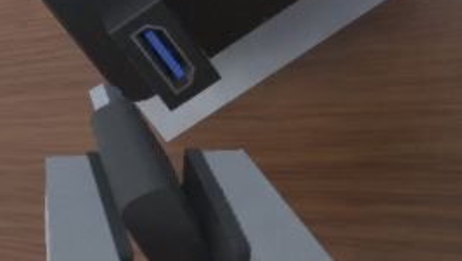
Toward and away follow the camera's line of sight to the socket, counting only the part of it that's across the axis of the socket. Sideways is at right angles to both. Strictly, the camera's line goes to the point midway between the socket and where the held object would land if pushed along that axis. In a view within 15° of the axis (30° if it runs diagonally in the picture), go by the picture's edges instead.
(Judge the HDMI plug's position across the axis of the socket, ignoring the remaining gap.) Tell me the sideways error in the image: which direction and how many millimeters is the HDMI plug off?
Left, 12 mm

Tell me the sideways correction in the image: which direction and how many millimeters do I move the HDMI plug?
Right, 12 mm

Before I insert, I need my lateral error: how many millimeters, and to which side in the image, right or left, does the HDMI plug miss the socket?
12 mm, left

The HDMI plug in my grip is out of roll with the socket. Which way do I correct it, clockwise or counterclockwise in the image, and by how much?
Counterclockwise, by 6°.

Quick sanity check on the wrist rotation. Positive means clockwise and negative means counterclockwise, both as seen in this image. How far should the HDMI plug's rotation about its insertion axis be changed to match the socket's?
-6°

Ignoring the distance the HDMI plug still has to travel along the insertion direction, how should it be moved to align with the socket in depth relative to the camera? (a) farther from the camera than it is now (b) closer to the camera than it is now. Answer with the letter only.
b

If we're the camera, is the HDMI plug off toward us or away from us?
away from us
